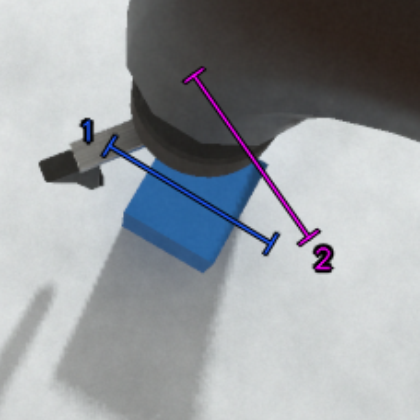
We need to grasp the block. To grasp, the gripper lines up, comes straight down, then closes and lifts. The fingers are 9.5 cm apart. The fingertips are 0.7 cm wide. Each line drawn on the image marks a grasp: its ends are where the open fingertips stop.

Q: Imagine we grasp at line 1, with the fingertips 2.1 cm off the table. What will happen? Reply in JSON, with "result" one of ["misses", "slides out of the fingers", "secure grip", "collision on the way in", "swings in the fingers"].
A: {"result": "secure grip"}
